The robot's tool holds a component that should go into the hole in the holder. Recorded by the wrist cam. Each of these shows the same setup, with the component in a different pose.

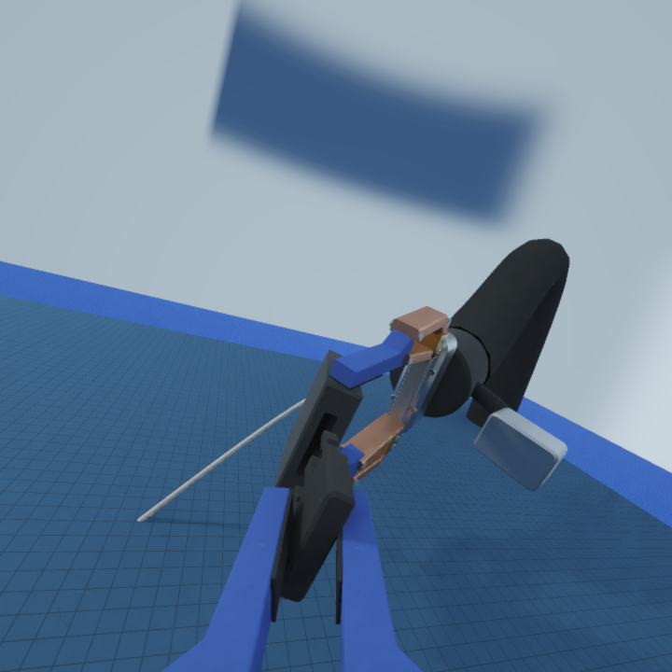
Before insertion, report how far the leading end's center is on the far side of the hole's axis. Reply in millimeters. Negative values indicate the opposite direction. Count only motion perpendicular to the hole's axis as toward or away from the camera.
-4
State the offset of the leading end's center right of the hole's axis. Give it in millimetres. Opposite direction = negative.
0
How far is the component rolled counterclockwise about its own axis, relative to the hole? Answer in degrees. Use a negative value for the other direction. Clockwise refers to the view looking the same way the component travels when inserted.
-1
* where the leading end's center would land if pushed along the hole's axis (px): x=317, y=438
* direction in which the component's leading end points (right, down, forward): [-0.06, -0.21, 0.98]
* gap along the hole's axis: 20 mm

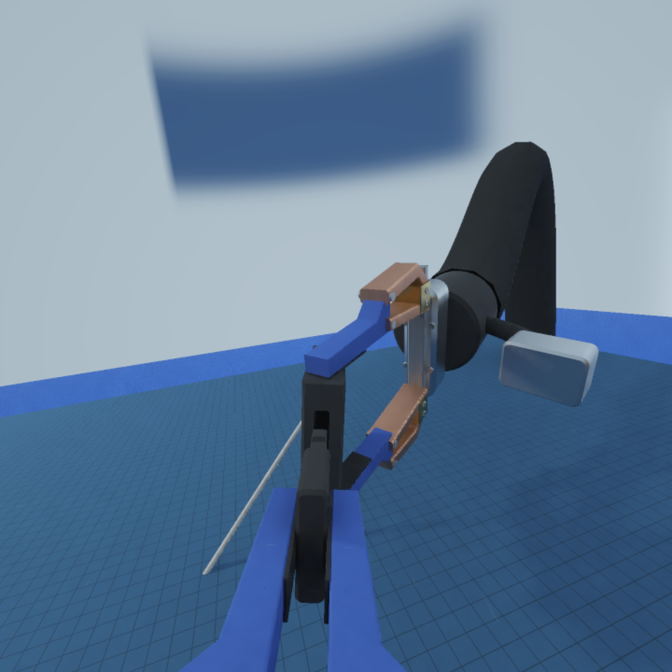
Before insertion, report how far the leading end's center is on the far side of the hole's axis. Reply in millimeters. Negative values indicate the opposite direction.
0
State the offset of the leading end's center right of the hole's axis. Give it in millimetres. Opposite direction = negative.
0
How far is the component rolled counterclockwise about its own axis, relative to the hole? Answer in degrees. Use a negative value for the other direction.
0
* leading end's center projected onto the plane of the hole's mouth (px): x=320, y=447
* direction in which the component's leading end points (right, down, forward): [0.01, -0.20, 0.98]
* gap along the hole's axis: 12 mm

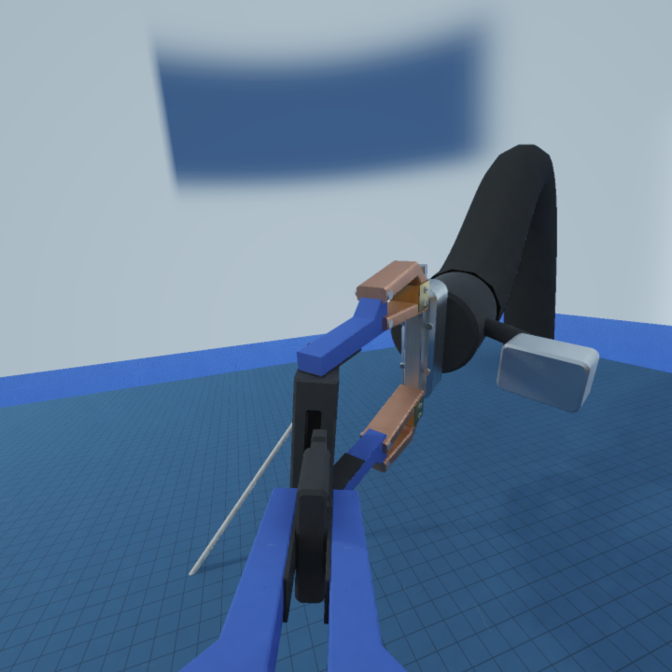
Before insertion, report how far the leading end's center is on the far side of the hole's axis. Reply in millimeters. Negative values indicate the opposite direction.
2
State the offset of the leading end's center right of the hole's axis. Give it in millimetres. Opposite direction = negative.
4
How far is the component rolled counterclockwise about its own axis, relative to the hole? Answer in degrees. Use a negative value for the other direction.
1
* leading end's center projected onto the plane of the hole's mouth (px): x=320, y=452
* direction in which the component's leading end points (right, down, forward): [0.01, -0.20, 0.98]
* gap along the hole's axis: 8 mm

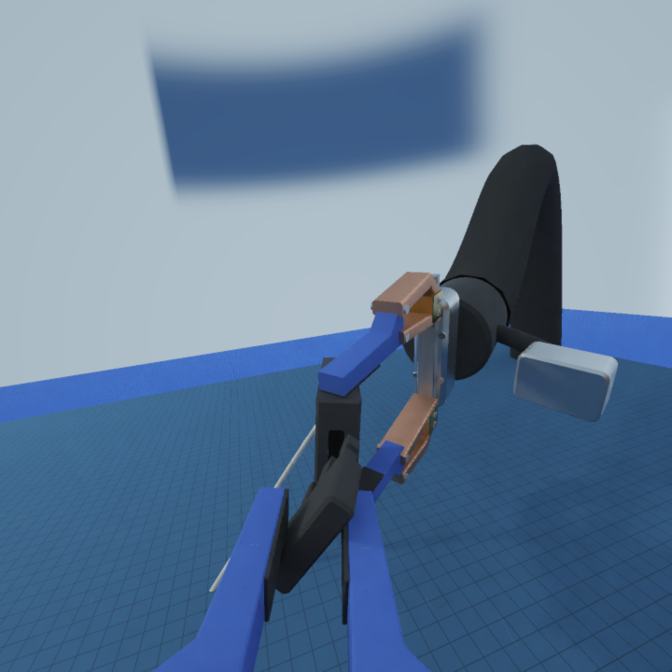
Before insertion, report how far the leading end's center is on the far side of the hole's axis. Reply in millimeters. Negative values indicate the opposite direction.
-5
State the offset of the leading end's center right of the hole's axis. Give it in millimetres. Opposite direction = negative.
-1
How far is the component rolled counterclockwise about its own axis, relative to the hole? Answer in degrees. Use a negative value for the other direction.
-31
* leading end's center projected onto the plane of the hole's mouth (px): x=333, y=455
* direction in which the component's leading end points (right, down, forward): [0.17, -0.19, 0.97]
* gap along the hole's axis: 6 mm
